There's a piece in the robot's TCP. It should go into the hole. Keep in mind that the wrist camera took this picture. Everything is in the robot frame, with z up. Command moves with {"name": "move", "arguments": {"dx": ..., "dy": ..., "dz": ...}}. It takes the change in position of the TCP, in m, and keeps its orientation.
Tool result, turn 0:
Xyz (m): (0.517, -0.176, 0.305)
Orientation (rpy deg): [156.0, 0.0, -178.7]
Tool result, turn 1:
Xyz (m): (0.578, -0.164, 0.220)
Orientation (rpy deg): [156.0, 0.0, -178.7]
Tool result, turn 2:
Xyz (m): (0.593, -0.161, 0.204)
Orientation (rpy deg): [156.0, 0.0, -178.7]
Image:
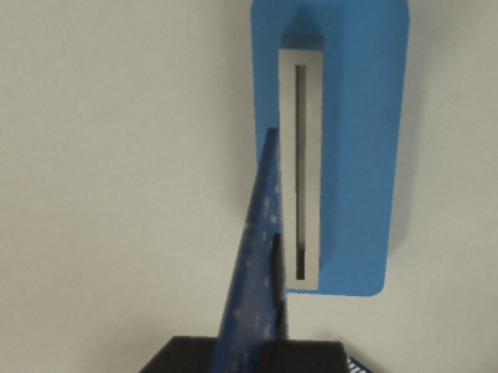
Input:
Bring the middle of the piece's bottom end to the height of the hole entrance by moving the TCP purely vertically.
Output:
{"name": "move", "arguments": {"dx": 0.000, "dy": 0.000, "dz": -0.024}}
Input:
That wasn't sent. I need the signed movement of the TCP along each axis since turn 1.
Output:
(0.015, 0.003, -0.016)
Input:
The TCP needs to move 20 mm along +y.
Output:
{"name": "move", "arguments": {"dx": 0.000, "dy": 0.020, "dz": 0.000}}
